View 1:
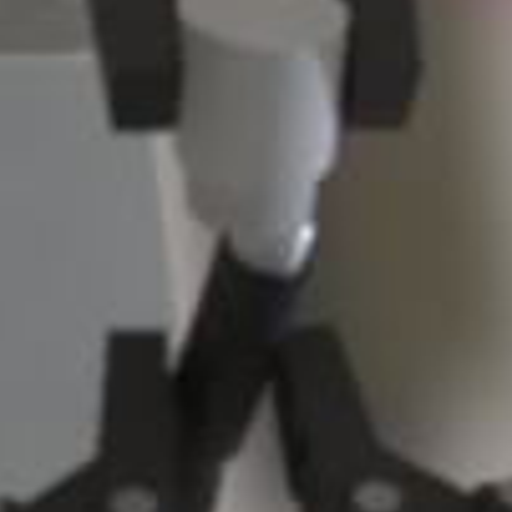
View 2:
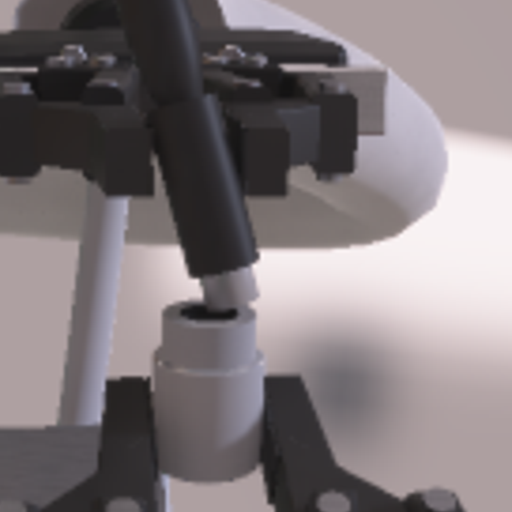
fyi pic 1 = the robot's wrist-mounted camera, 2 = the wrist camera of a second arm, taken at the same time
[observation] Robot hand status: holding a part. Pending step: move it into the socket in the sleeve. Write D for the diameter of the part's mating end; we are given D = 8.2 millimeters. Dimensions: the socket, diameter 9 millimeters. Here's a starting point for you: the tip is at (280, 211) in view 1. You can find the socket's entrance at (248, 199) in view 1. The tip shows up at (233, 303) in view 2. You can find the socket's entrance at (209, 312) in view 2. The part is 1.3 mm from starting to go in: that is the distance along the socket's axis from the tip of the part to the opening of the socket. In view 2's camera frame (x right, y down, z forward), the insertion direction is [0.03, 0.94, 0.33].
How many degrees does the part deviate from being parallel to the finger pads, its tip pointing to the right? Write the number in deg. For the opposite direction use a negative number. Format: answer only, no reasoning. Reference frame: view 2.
15
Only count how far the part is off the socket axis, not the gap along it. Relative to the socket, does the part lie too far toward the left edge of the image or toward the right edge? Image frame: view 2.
It lies too far toward the right edge.
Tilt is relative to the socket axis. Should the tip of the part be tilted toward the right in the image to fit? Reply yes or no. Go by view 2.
no
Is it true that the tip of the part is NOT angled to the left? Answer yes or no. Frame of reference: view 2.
yes
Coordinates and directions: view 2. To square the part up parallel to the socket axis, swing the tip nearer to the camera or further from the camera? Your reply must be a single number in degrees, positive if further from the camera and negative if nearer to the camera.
6
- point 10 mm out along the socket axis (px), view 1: (241, 271)
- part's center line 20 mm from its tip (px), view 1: (226, 361)
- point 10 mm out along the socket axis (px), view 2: (211, 247)
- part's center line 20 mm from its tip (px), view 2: (199, 172)
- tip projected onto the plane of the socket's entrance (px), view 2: (233, 311)
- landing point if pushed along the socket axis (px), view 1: (281, 201)
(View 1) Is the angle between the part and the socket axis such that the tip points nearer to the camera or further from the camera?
further
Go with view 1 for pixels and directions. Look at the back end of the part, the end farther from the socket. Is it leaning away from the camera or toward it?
Toward it
